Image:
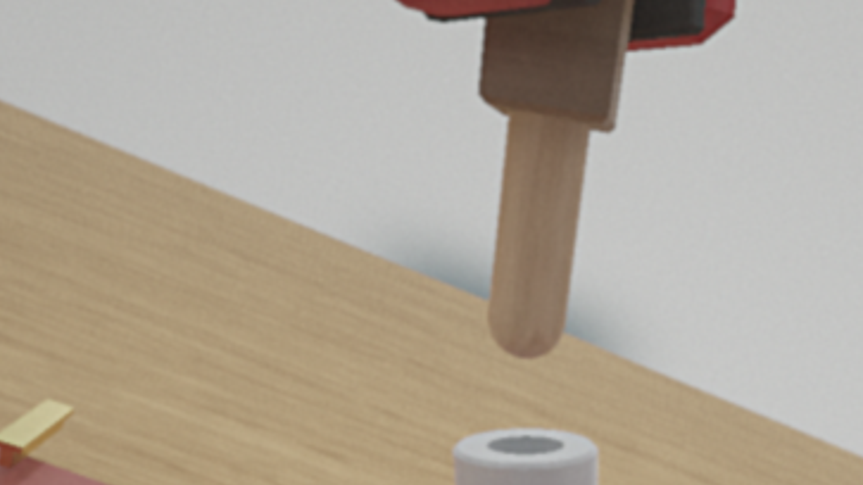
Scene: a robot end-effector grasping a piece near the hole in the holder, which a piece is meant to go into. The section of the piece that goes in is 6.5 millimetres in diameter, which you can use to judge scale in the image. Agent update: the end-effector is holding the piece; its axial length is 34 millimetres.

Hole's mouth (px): [525, 444]
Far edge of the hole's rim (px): [525, 435]
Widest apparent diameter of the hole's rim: 78 px
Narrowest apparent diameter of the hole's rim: 19 px
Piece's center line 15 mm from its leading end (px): [544, 165]
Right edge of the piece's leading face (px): [540, 360]
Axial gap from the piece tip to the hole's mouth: 7 mm
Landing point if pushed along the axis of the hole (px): [524, 444]
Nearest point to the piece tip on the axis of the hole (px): [523, 358]
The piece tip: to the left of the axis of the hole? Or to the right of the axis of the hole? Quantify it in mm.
0 mm
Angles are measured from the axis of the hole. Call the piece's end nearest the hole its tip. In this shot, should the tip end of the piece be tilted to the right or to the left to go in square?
It should be tilted to the right.
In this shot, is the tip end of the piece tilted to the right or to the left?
It's tilted to the left.
